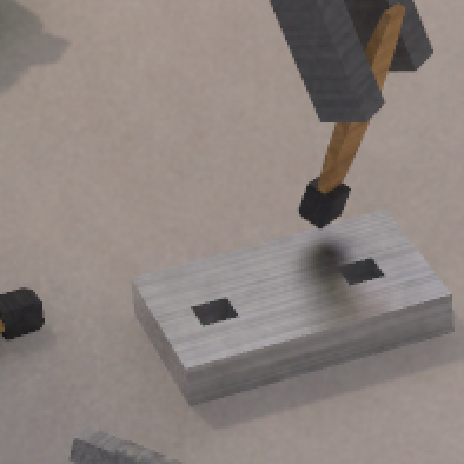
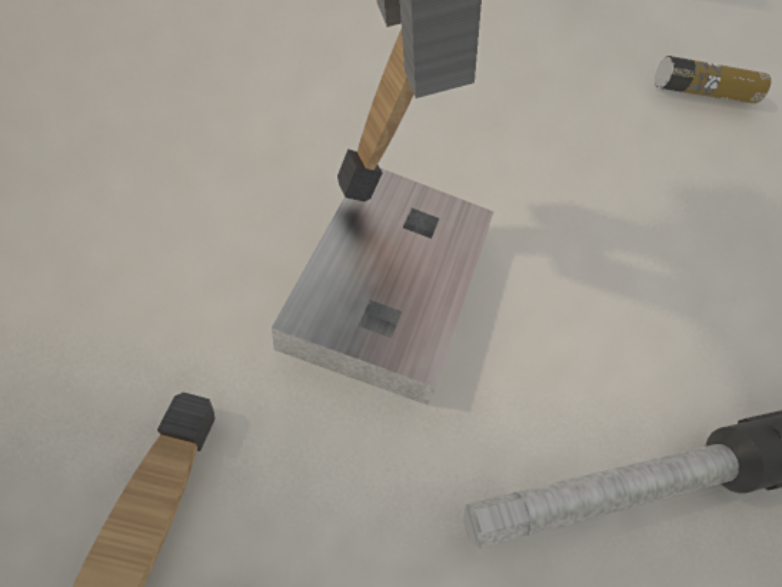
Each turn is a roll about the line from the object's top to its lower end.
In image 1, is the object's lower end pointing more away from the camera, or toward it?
Away
